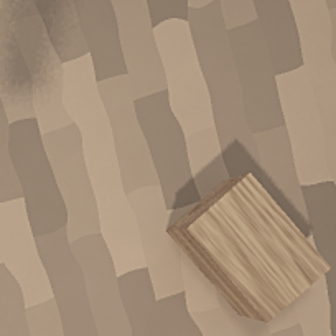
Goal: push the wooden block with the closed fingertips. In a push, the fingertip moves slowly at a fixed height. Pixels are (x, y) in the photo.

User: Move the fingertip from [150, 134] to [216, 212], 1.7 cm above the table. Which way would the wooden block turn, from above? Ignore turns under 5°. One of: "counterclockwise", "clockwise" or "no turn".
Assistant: no turn
